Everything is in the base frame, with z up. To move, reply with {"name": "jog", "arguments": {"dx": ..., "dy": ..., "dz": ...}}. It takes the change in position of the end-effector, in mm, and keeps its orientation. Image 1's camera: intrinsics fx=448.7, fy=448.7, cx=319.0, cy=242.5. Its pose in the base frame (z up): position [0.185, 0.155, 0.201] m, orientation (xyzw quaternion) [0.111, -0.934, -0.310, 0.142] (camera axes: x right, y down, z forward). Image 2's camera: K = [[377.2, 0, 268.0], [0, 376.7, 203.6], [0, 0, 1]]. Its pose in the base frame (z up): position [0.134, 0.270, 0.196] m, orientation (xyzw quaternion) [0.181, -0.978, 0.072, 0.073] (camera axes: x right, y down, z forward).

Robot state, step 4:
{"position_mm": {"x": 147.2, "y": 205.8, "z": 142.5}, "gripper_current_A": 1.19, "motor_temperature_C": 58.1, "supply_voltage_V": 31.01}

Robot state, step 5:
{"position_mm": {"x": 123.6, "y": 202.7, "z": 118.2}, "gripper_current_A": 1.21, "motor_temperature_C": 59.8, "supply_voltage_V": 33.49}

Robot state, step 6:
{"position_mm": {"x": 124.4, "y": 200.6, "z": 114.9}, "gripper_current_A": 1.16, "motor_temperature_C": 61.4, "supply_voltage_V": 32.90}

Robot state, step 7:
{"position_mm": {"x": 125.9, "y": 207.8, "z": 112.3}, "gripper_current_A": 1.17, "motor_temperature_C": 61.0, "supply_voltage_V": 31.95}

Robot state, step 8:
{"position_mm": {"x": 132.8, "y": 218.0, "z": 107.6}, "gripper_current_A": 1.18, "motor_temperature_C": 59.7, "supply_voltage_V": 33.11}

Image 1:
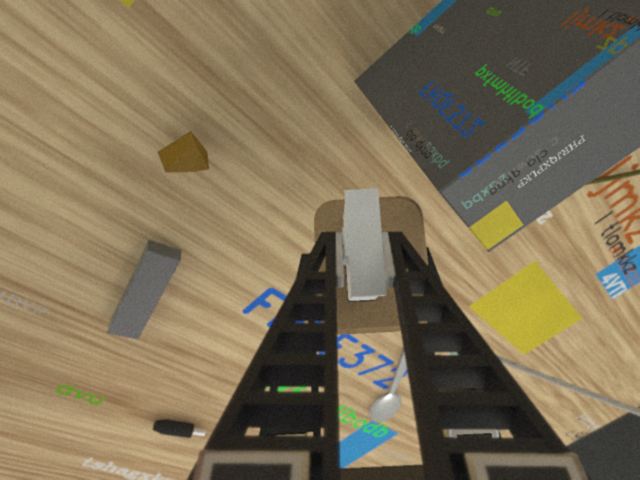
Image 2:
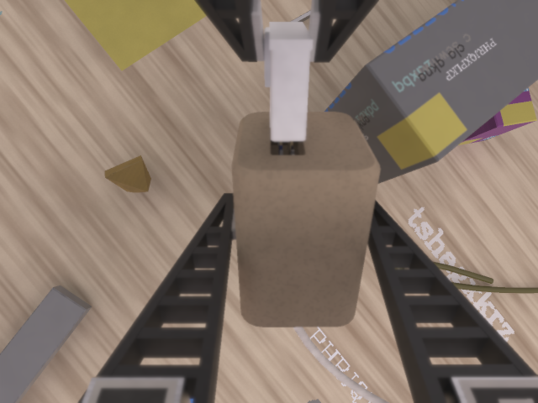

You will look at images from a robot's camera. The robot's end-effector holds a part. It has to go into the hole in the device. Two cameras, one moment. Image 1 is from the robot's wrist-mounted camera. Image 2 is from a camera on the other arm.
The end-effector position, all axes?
{"x": 132.8, "y": 218.0, "z": 107.6}

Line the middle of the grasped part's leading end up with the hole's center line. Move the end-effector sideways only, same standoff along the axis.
{"name": "jog", "arguments": {"dx": -0.1, "dy": 0.0, "dz": 0.0}}

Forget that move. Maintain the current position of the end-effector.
{"name": "jog", "arguments": {"dx": 0.0, "dy": 0.0, "dz": 0.0}}
